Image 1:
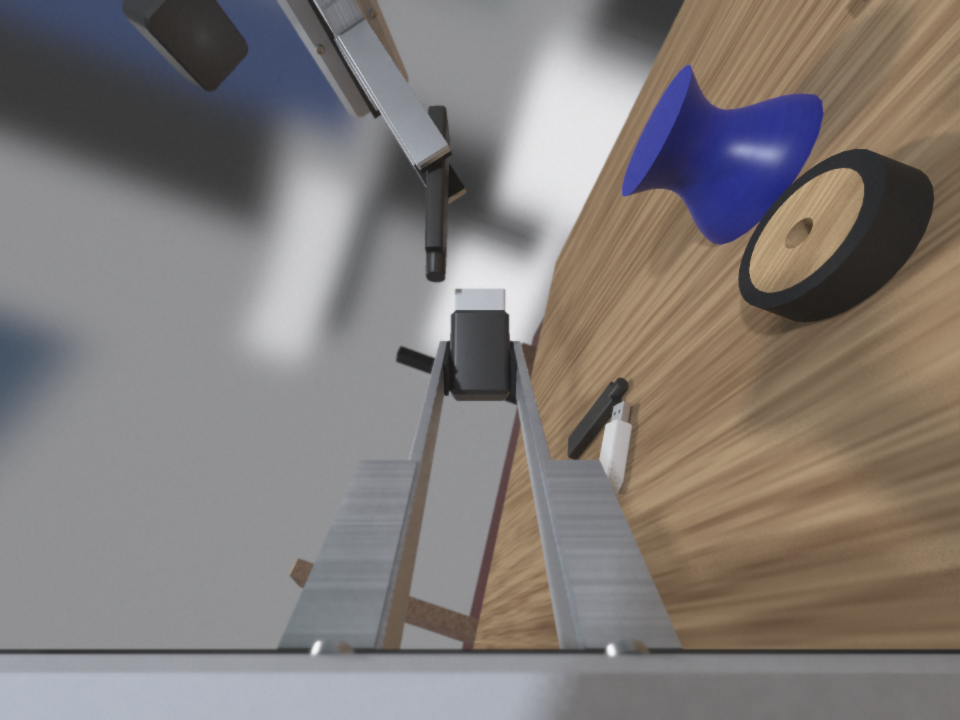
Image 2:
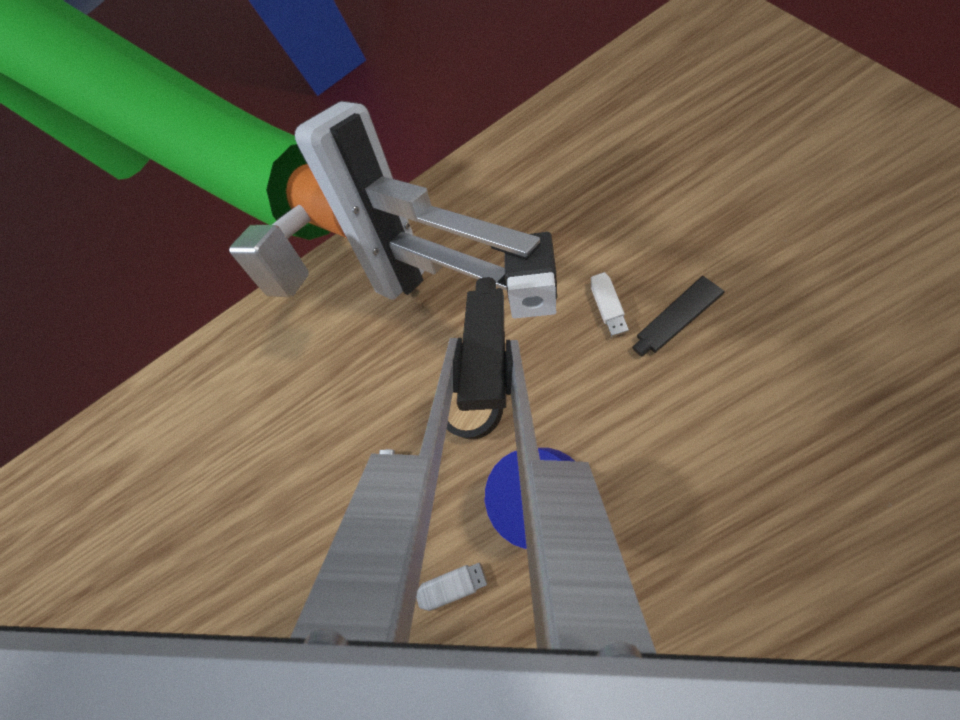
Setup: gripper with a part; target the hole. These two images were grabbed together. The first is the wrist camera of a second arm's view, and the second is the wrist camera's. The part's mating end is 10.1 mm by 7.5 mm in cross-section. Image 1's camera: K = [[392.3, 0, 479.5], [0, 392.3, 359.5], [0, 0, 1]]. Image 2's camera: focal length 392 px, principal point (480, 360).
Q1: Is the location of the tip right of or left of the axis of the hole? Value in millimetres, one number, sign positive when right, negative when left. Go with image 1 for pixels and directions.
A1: -18
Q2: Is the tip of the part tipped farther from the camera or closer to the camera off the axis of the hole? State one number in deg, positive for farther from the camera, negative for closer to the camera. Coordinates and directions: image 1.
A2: 0.0
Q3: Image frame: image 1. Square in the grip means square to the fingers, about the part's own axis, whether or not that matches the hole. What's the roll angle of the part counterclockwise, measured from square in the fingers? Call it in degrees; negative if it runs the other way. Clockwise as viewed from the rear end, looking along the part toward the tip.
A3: +10.4
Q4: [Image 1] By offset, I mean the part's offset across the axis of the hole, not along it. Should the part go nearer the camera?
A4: No
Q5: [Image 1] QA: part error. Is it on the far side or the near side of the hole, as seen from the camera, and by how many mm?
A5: Near side, 21 mm
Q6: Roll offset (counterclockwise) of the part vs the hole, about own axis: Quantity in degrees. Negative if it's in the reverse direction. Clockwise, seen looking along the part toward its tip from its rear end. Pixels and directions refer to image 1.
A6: -0.9
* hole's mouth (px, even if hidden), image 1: (480, 298)
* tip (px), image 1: (435, 277)
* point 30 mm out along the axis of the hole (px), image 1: (480, 237)
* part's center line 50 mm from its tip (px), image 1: (438, 165)
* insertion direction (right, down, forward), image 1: [0.00, 0.98, -0.21]
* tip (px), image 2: (485, 282)
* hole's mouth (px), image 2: (532, 302)
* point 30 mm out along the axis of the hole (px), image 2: (535, 347)
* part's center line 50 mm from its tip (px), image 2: (483, 363)
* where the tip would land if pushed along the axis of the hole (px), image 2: (486, 282)
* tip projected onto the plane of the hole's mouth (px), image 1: (435, 278)
